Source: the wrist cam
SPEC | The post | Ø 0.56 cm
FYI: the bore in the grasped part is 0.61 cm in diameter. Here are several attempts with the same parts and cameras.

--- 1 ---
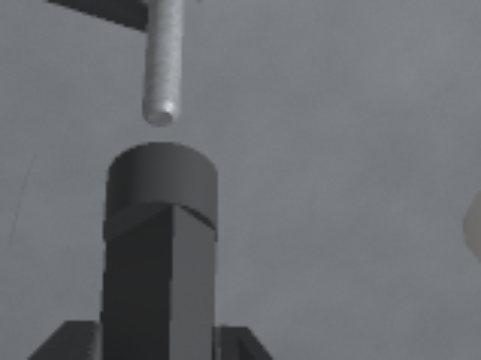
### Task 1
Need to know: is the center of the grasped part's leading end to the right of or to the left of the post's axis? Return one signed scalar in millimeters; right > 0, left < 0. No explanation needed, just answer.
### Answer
0.7
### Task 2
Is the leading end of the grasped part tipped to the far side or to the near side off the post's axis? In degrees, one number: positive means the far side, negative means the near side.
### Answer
0
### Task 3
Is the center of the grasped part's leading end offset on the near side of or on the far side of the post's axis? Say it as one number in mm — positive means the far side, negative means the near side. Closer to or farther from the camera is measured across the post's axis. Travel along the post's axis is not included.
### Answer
2.3

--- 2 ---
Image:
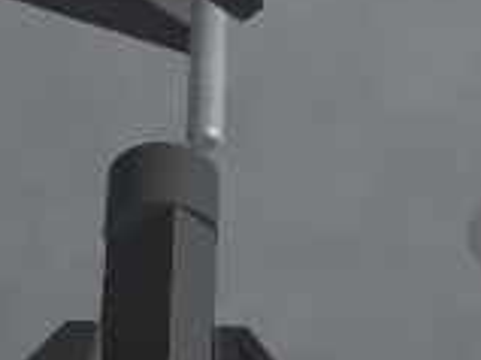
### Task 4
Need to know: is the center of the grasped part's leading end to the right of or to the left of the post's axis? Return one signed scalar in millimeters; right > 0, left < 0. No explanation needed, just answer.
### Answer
-5.9
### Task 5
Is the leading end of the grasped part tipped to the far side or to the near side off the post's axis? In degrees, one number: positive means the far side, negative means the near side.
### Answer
0
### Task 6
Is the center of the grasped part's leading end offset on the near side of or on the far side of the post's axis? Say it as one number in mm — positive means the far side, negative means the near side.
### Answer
1.8

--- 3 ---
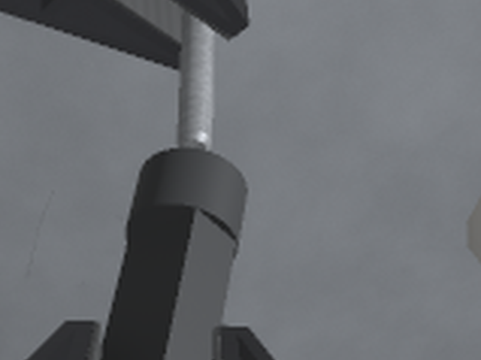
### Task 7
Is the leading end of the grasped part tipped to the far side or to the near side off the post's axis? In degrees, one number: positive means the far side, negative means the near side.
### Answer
0
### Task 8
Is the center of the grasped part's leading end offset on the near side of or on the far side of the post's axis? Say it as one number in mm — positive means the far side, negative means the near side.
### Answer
-4.9

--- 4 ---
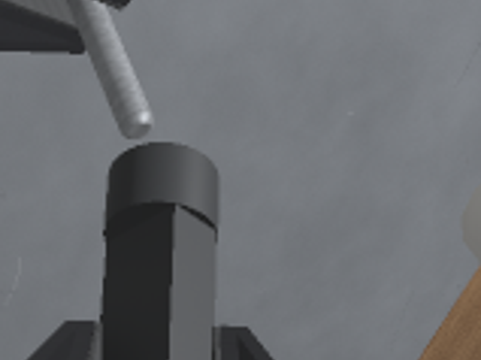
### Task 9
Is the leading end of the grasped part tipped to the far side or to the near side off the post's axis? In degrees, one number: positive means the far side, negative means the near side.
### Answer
7
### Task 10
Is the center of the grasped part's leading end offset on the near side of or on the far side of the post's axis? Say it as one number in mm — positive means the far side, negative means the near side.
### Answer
-2.3

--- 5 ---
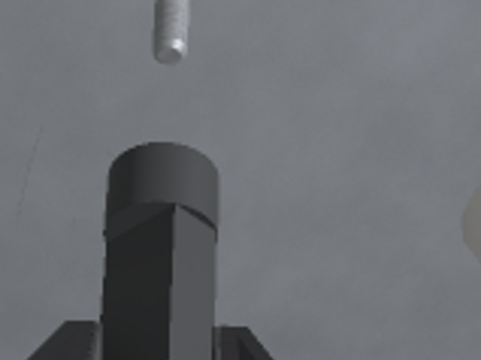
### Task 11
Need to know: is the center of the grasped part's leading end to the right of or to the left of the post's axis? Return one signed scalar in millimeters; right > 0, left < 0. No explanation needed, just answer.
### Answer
0.0
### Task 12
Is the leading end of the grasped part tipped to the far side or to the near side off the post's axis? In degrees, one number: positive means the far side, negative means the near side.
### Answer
0
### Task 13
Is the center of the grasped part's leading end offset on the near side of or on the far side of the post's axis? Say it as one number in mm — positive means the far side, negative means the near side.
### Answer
0.0

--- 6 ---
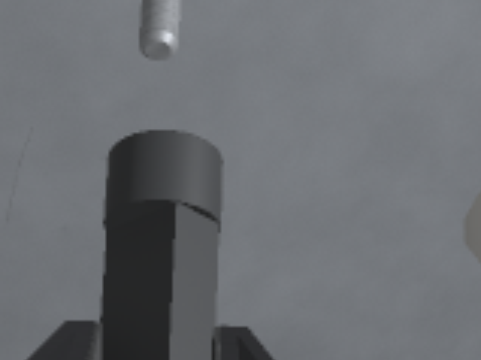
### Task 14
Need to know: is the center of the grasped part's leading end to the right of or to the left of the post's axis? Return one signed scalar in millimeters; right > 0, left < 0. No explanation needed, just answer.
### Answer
1.9
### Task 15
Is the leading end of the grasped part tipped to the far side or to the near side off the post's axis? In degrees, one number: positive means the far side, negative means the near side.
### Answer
-10
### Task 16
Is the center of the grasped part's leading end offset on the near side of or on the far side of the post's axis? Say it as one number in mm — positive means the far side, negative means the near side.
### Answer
7.8

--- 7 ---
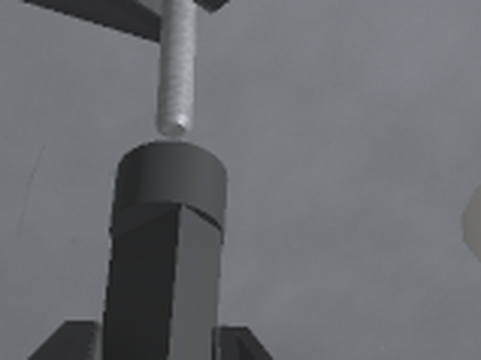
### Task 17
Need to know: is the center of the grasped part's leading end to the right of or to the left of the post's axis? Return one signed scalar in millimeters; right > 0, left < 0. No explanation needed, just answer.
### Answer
0.0
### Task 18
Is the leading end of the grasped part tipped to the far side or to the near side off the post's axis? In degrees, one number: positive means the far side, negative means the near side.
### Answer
0
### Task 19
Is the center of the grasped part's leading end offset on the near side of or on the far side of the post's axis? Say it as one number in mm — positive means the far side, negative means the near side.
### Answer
-3.1

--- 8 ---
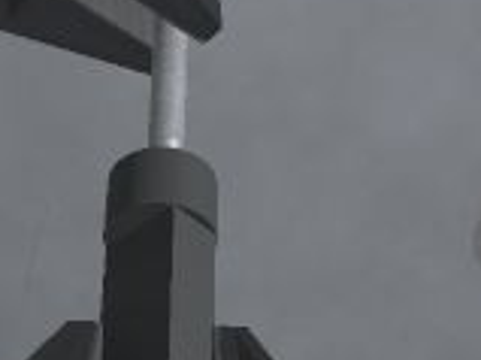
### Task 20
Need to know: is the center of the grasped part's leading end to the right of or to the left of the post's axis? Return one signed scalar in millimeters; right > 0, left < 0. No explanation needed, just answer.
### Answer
-0.2
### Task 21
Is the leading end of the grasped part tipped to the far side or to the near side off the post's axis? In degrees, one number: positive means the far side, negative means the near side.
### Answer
0
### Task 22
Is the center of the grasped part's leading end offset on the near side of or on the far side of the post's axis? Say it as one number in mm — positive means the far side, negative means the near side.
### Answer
-2.0
